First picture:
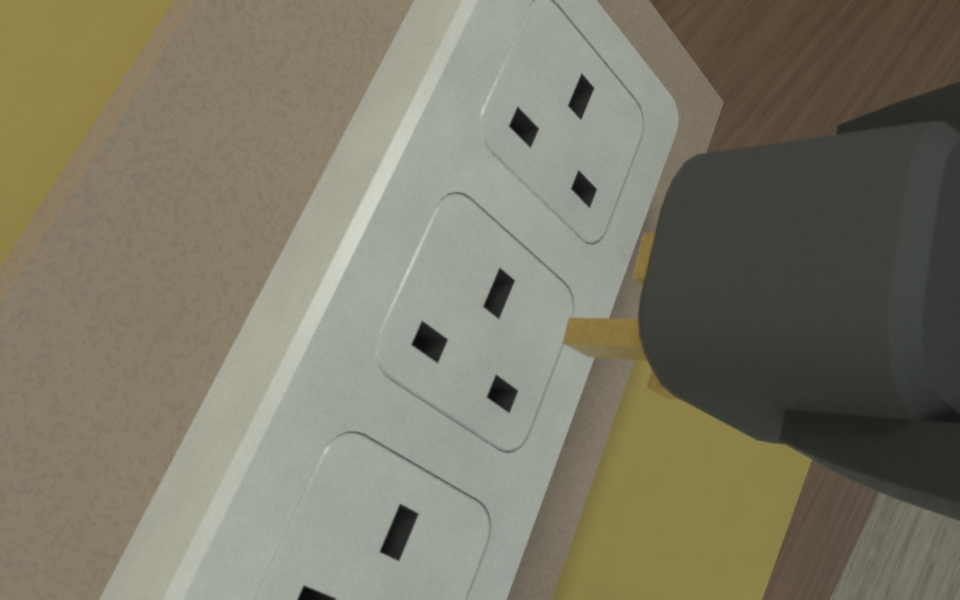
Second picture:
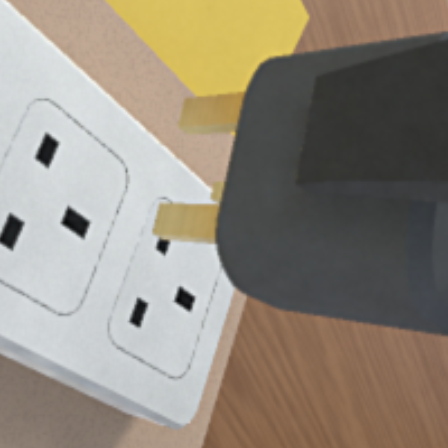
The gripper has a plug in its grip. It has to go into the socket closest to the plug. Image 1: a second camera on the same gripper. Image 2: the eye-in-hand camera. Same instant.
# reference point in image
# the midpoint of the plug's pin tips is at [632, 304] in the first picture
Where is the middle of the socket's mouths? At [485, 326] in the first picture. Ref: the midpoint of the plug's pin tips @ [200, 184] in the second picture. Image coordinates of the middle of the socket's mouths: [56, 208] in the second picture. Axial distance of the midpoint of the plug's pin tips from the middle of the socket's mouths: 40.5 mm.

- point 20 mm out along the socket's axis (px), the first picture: [561, 328]
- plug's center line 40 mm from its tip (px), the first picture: [888, 305]
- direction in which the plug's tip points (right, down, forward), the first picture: [-0.69, 0.00, 0.73]
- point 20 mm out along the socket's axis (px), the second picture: [114, 211]
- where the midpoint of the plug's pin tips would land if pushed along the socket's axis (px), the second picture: [69, 183]
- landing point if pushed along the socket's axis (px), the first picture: [462, 303]
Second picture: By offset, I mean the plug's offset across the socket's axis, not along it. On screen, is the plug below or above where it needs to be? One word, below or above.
above
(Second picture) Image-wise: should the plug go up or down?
Down
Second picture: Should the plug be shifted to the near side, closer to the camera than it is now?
Yes
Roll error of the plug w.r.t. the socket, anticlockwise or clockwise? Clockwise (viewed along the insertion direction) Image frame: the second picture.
anticlockwise
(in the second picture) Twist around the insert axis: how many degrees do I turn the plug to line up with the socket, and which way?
9°, clockwise
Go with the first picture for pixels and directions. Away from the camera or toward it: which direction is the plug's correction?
Away from the camera.
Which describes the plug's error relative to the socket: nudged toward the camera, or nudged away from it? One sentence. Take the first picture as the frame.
It's nudged toward the camera.
